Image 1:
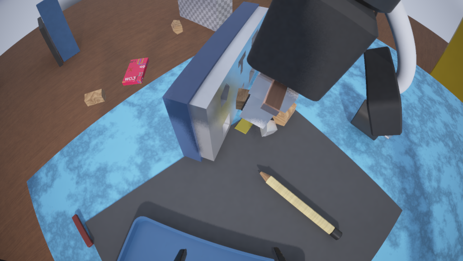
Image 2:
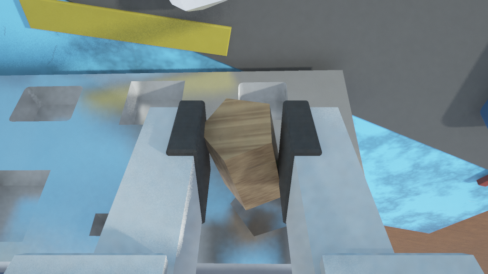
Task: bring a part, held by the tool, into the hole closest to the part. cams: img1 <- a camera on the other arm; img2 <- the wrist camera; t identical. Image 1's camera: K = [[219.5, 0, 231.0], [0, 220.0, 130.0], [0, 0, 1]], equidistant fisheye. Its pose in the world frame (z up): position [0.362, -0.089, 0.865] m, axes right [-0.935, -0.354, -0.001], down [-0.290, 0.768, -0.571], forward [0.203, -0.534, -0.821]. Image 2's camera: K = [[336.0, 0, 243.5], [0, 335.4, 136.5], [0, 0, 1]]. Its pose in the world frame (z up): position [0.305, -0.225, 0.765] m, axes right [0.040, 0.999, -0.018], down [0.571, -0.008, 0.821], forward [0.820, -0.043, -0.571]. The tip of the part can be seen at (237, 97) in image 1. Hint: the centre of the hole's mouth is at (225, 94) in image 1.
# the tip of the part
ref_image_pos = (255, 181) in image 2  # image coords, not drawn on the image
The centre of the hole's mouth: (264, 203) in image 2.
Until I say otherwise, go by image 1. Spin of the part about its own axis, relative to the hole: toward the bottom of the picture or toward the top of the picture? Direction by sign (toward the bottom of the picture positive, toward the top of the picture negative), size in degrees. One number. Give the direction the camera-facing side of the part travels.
1

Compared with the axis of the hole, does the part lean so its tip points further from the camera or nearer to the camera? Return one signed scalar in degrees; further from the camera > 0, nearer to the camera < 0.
-5

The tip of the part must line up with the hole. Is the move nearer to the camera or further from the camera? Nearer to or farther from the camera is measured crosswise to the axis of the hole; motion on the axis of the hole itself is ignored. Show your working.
Image 1: tip at (237, 97), hole at (225, 94)
Image 2: tip at (255, 181), hole at (264, 203)
Let g be the gap along the axis, d the offset away from image 1's camera, and s the offset downward in image 1
s ≈ -0.4 mm
In image 1 it looks 12.6 mm out along the axis: 0.96 g + 0.27 d = 12.6
In image 2 it looks -3.3 mm across the axis (right is positive): -0.7 d + 0.72 s = -3.3
Solving: g = 11.9 mm, d = 4.3 mm
=> nearer

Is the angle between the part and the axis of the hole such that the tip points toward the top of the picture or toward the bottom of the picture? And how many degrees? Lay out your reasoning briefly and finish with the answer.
Tip at (237, 97)
10 mm back along its center line: (248, 99)
If it were straight, that would be at (247, 100)
The difference has a component of 1.1 px toward the top of the picture
At about 1.05 px/mm, that's 1.1 / 1.05 = 1.0 mm
Its rear end leans asin(1.0 / 10) = 6° that way, so its tip points toward the bottom of the picture
=> down, 6 degrees
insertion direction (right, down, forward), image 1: [-0.94, -0.29, 0.20]
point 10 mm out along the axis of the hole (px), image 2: (265, 191)
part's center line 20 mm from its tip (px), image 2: (245, 149)
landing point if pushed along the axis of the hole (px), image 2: (256, 196)
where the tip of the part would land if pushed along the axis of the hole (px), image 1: (226, 94)
